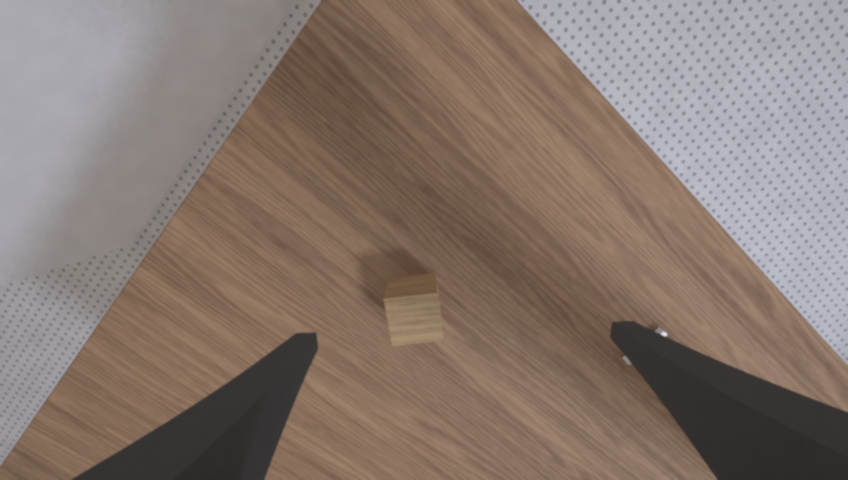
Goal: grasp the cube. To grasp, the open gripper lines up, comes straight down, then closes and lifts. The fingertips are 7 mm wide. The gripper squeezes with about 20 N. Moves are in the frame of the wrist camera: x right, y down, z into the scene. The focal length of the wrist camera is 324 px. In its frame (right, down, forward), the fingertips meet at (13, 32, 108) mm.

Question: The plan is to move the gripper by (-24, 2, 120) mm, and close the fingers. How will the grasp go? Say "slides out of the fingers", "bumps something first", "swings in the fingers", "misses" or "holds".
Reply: holds

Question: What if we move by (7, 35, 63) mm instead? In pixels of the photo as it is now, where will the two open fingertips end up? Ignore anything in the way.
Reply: (370, 369) and (555, 363)

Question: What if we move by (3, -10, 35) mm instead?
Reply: (349, 292) and (570, 284)

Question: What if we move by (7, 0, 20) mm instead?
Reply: (352, 324) and (599, 315)

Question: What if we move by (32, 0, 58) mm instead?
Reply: (417, 305) and (608, 298)

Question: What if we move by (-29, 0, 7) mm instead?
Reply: (241, 333) and (516, 324)

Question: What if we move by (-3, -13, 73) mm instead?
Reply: (353, 277) and (529, 270)

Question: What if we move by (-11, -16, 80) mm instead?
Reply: (342, 269) and (511, 263)

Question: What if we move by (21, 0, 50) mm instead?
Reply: (392, 308) and (593, 300)
